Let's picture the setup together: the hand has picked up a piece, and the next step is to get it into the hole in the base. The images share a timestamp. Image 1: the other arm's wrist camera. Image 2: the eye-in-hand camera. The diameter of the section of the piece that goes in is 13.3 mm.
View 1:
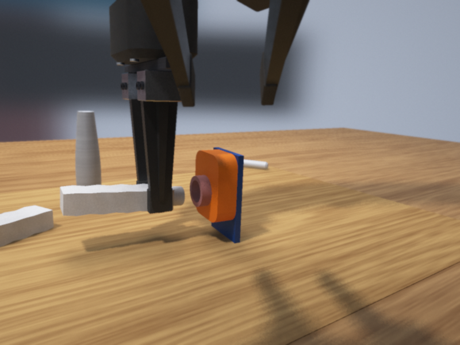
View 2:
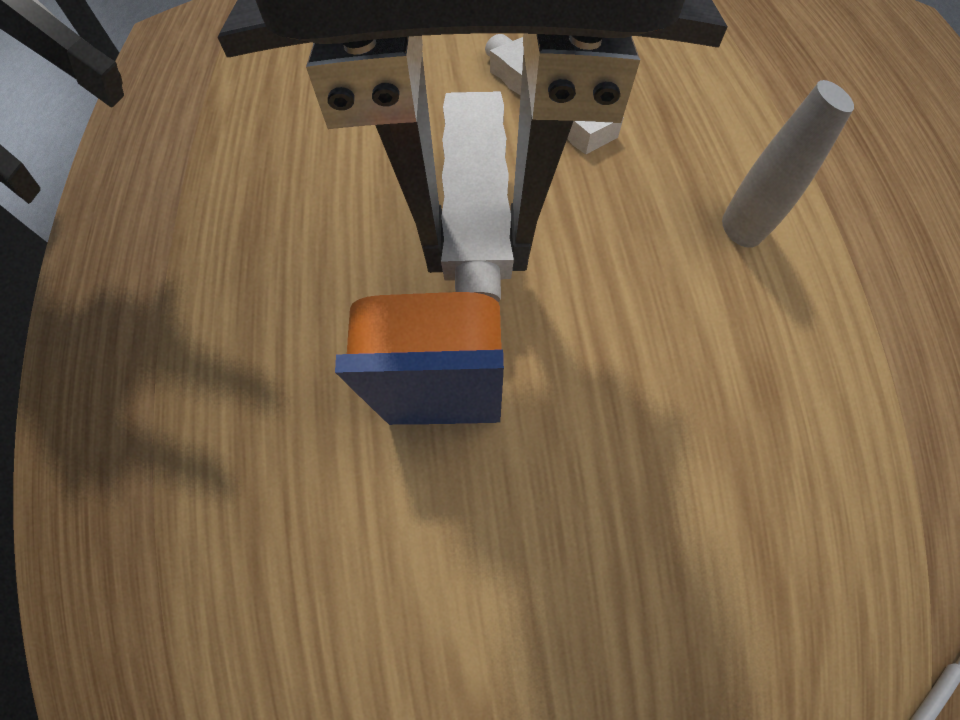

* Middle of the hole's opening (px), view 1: (195, 191)
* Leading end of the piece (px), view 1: (181, 195)
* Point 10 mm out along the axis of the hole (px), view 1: (181, 192)
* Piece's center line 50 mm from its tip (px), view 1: (106, 198)
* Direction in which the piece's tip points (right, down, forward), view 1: [0.87, -0.01, 0.49]
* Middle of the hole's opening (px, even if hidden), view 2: (436, 312)
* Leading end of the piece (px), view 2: (478, 300)
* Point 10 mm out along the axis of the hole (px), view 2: (437, 279)
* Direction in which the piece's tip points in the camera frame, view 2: [0.02, 0.97, -0.25]
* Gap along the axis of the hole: 5.7 mm
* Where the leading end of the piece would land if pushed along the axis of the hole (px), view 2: (478, 318)
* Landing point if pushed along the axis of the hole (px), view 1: (189, 194)
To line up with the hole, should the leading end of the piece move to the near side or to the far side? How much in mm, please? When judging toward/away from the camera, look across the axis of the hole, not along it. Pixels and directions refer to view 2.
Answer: Near side, 4.8 mm
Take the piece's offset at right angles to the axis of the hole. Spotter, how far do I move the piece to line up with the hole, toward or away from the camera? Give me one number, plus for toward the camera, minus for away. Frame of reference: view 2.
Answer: +4.8 mm
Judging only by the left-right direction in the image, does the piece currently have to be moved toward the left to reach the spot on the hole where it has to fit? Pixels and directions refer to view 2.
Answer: Yes
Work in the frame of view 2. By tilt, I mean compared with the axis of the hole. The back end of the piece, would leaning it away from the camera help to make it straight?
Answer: Yes
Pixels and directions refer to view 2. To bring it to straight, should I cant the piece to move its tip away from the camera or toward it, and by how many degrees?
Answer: Tip toward the camera, 3.7°
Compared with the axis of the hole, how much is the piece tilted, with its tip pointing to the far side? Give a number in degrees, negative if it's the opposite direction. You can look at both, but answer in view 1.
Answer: 1.2
